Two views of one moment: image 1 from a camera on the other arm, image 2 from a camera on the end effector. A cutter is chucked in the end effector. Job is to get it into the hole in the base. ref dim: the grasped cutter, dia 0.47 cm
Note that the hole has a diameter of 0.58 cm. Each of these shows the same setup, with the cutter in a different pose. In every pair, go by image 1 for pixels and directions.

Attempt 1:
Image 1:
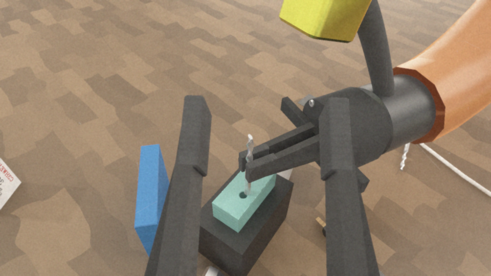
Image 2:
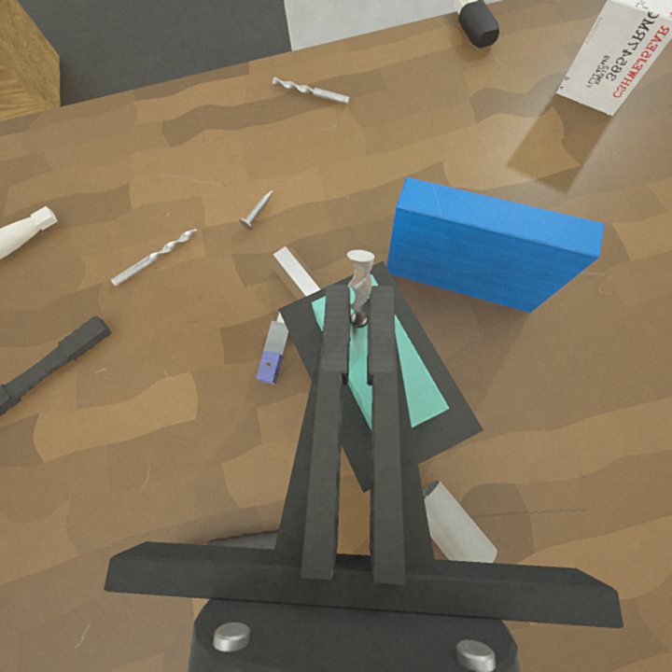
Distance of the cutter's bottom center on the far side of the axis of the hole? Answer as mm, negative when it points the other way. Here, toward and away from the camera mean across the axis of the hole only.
2
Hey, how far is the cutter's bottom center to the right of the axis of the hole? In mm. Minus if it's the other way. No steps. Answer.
3
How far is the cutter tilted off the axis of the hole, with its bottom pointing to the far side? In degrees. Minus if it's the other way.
0
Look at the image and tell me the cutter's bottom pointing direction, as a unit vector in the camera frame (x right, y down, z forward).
[-0.03, 0.71, 0.71]

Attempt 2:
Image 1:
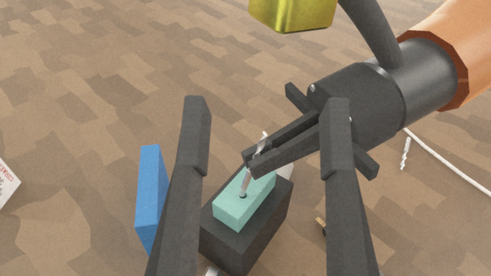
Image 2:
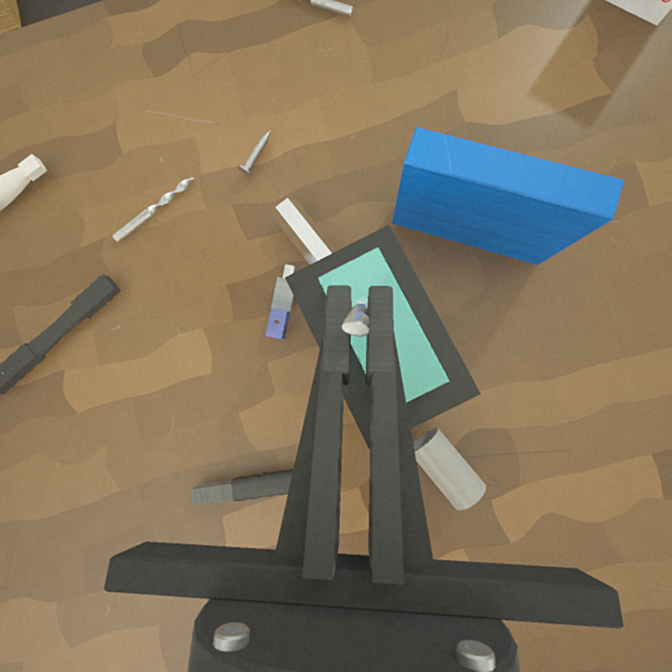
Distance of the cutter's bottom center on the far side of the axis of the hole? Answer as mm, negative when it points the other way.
-1
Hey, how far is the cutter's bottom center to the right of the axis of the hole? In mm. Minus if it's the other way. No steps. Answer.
-2
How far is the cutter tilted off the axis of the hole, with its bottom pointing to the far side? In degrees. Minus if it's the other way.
-6
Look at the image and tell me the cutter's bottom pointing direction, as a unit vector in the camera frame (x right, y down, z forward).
[-0.26, 0.75, 0.61]

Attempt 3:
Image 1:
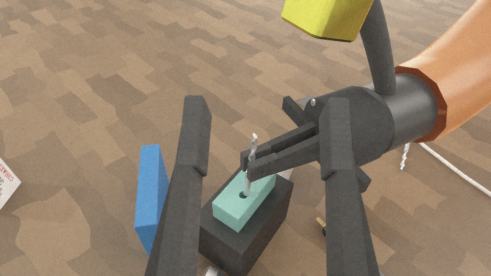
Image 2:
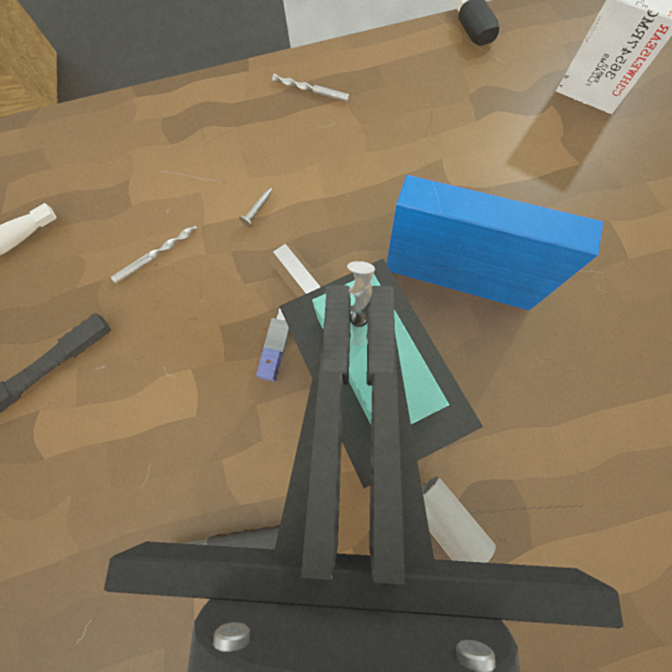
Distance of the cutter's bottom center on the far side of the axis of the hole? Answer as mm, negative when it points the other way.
1
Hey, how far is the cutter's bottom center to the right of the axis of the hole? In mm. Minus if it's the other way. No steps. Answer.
2
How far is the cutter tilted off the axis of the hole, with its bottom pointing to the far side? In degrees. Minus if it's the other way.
-2
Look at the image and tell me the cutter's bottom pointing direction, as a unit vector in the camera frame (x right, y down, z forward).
[-0.09, 0.73, 0.68]
